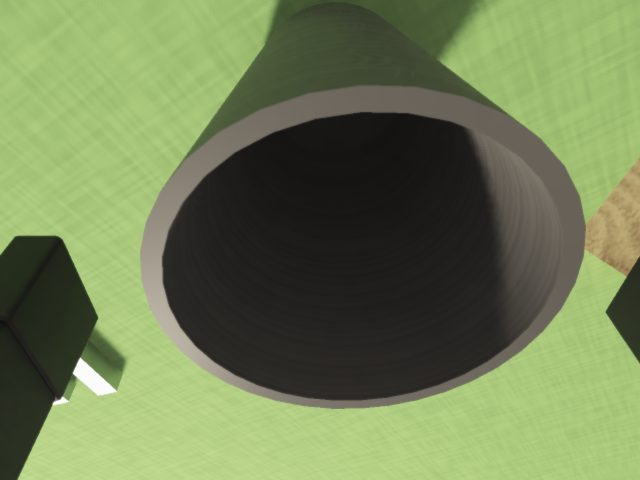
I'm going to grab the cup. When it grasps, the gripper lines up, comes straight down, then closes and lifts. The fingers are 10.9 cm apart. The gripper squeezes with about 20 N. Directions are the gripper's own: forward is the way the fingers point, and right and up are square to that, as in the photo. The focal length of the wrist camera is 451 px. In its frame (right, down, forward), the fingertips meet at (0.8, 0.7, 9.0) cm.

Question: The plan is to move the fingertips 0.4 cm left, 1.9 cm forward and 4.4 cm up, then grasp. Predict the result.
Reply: A finger catches its edge, and pushes it aside.
